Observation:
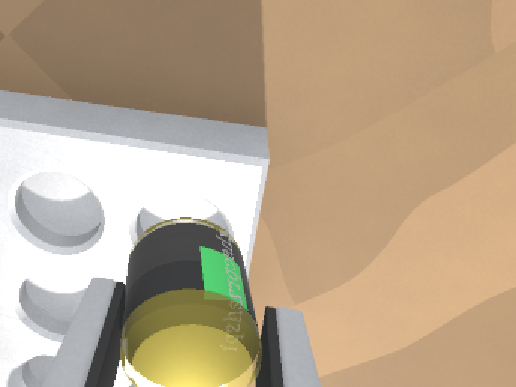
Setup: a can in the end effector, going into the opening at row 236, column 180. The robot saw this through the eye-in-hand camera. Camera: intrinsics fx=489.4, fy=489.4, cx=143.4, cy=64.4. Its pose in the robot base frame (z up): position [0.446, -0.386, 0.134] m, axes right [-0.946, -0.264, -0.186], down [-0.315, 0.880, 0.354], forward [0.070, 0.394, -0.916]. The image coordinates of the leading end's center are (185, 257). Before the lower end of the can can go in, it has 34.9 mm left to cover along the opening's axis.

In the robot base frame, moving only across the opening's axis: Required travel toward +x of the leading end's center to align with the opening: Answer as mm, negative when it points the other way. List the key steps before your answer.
Move to the right ≈ -1.8 mm, along [-0.99, -0.17, 0.00]
Move away from the viewer ≈ 24.8 mm, along [-0.17, 0.99, 0.00]
x: -1.8 × -0.99 + 24.8 × -0.17 = -2.4 mm
Answer: -2.4
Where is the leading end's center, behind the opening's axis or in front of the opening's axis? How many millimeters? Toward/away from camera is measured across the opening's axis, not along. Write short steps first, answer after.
Leading end at (185, 257), opening at (180, 236)
Gap along the axis ≈ 34.9 mm
Pushed straight in, it lands at (199, 165)
Its miss has a component of 73.3 px toward the viewer
Scale that way ≈ 2.95 px/mm
Offset = 73.3 / 2.95 = 24.8 mm
Answer: in front, 24.8 mm
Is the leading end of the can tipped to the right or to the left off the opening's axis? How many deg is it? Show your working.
Leading end at (185, 257)
20 mm back along its center line: (190, 344)
If it were straight, that would be at (172, 343)
The difference has a component of 18.4 px to the right
At about 6.08 px/mm, that's 18.4 / 6.08 = 3.0 mm
Its back end leans asin(3.0 / 20) = 9° that way, so its leading end points to the left
Answer: left, 9 degrees
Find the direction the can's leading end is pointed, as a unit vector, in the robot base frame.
[0.15, 0.05, -0.99]
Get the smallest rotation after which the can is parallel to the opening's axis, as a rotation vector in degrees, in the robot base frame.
[-3, 8, 0]
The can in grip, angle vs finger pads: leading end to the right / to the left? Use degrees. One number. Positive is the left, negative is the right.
+8
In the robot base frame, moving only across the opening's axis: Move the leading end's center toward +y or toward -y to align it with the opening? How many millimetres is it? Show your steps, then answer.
Move to the right ≈ -1.8 mm, along [-0.99, -0.17, 0.00]
Move away from the viewer ≈ 24.8 mm, along [-0.17, 0.99, 0.00]
y: -1.8 × -0.17 + 24.8 × 0.99 = 24.9 mm
Answer: +y, 24.9 mm
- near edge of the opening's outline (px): (187, 197)
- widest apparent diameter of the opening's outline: 96 px
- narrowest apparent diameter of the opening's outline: 75 px
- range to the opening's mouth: 15.1 cm
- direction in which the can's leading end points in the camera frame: [0.03, -0.36, 0.93]
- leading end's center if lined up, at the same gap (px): (162, 341)
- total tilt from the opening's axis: 9 degrees
